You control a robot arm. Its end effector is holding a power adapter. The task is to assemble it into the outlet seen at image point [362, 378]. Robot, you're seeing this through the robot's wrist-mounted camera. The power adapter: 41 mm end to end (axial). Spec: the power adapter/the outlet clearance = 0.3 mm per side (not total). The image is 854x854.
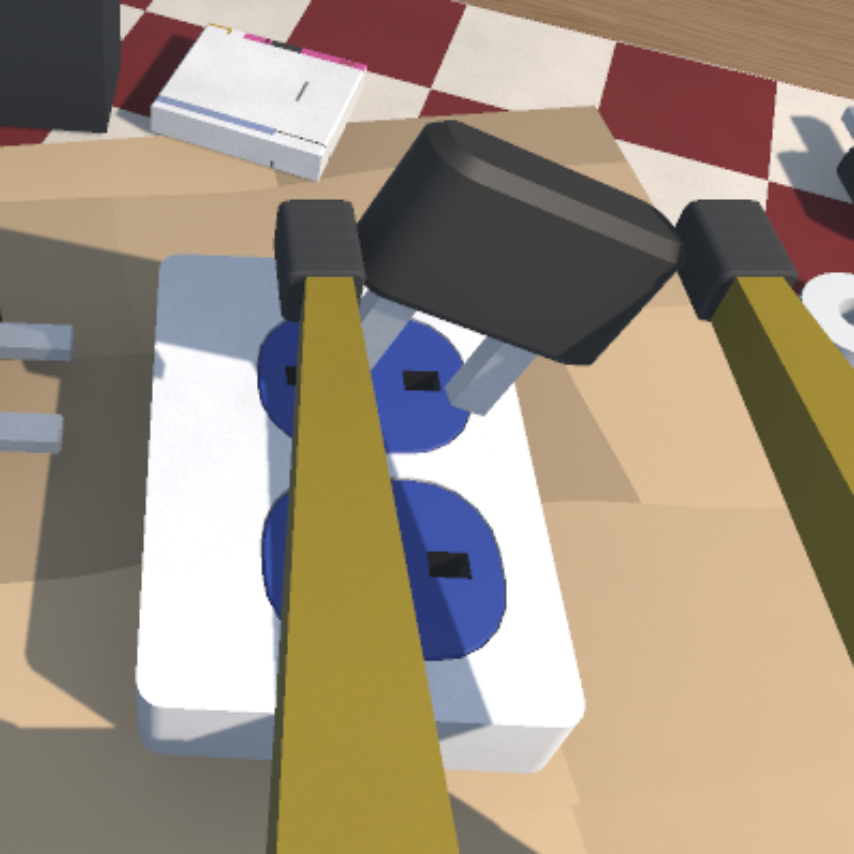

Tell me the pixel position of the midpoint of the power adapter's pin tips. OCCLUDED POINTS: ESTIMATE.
[404, 383]
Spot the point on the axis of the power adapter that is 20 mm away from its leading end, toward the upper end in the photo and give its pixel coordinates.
[478, 292]
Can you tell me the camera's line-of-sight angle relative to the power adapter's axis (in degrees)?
60°
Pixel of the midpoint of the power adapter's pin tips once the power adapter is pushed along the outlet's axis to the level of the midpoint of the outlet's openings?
[377, 478]
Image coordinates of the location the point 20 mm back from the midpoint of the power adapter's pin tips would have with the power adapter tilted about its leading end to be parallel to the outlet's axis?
[427, 302]
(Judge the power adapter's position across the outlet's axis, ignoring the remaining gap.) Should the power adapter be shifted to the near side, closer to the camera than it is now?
No
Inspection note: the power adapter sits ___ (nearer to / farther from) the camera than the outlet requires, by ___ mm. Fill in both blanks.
Nearer to, 20 mm
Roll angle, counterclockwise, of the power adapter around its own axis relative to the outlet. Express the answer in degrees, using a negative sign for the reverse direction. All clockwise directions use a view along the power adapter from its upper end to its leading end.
3
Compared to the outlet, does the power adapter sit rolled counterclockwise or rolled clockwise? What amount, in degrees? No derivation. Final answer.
Counterclockwise, 3°
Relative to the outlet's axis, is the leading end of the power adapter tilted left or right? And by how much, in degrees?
Left, 20°
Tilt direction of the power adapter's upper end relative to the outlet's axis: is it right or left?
Right
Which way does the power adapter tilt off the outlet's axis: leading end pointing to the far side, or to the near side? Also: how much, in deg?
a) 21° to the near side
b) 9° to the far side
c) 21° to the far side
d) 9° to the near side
a
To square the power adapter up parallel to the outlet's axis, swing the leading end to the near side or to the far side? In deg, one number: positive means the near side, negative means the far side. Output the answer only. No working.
-21
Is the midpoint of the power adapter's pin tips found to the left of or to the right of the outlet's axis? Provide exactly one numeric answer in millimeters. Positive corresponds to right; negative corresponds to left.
7
